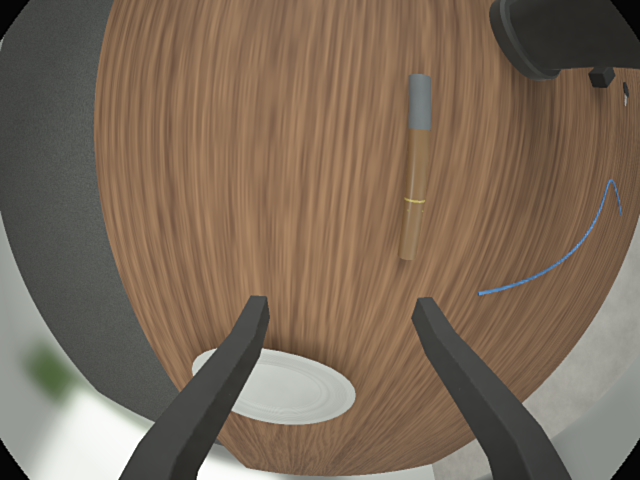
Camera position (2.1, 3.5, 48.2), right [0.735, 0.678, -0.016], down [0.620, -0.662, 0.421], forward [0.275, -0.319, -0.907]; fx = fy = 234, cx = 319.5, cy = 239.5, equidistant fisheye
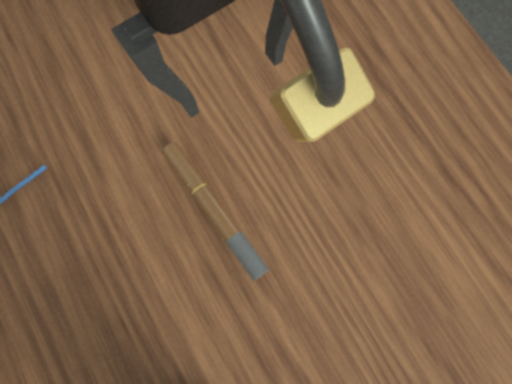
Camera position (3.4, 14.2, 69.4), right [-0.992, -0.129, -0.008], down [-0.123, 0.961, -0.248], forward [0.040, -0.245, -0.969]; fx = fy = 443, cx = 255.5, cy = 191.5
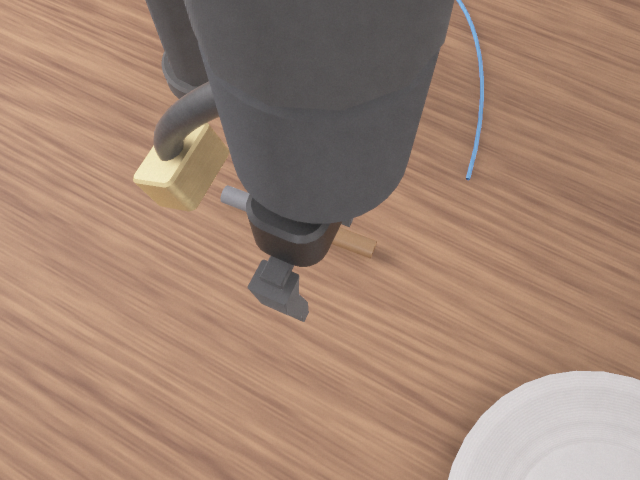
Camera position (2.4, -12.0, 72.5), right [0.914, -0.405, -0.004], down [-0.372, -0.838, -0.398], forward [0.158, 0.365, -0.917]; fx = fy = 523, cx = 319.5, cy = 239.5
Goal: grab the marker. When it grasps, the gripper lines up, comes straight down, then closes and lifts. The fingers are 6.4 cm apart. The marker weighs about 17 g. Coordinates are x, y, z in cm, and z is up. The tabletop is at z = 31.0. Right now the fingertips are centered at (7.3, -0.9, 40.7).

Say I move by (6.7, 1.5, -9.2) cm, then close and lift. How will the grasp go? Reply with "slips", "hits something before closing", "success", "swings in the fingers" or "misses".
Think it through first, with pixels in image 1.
Open fingertips: (366, 265) and (434, 265)
Their height above the table: 0.5 cm
Way in: clear.
Between the pads: nothing. They close 0.6 cm to the side of it.
Answer: misses

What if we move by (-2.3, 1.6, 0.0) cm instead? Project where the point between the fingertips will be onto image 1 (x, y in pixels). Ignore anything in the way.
(330, 253)

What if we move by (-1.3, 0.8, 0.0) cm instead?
(334, 282)
